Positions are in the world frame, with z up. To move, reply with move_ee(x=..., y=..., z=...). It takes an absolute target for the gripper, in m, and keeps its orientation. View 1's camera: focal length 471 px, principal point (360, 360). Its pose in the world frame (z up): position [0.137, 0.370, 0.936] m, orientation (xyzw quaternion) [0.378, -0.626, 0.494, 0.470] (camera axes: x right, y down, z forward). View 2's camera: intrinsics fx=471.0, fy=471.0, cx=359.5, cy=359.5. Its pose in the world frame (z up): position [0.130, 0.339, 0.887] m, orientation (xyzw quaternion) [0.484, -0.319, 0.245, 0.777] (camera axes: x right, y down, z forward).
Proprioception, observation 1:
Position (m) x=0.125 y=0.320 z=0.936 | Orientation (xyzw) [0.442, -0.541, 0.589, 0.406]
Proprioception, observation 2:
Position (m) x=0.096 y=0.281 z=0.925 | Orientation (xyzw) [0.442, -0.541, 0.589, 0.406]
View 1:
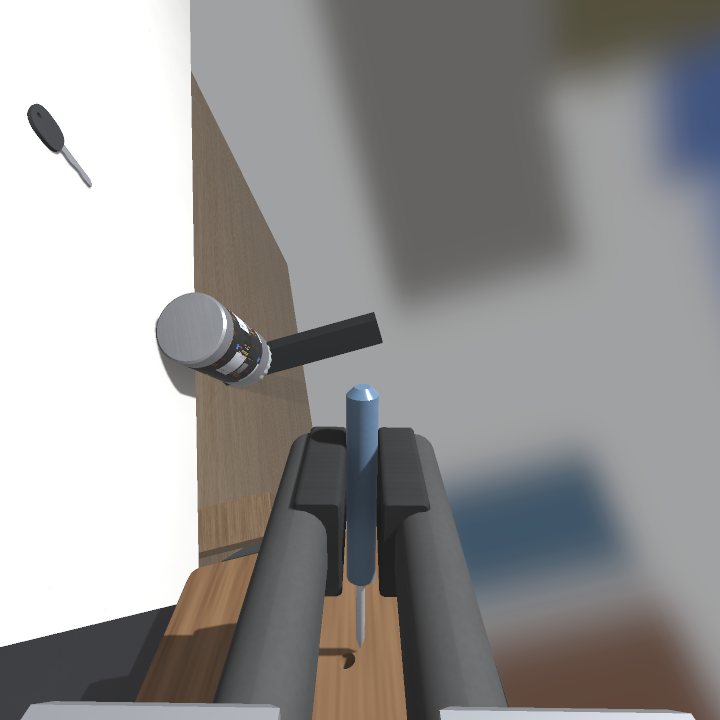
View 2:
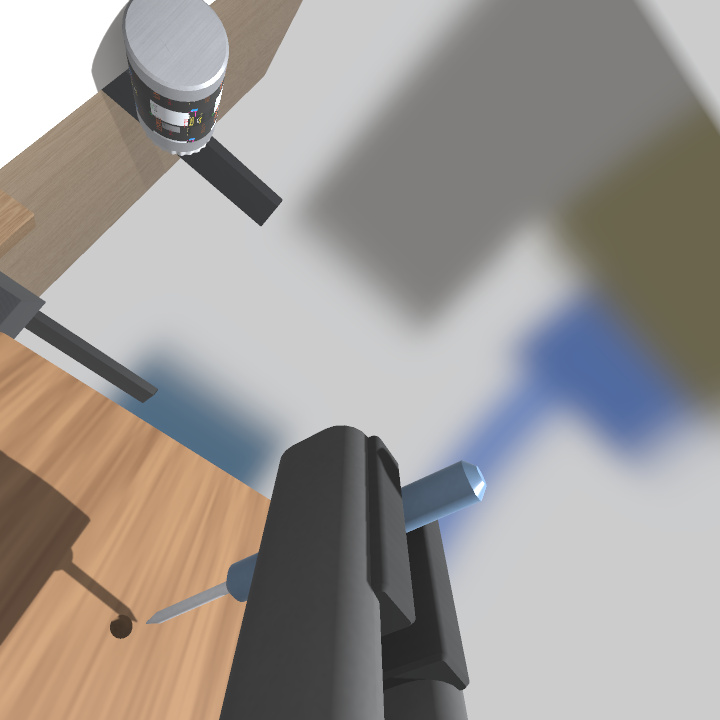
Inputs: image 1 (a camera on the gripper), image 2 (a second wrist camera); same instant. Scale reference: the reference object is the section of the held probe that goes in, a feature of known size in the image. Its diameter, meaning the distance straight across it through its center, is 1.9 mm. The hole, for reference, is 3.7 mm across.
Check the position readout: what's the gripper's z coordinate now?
0.925 m

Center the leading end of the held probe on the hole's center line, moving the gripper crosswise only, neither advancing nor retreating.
move_ee(x=0.096, y=0.283, z=0.922)

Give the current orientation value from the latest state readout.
[0.442, -0.541, 0.589, 0.406]
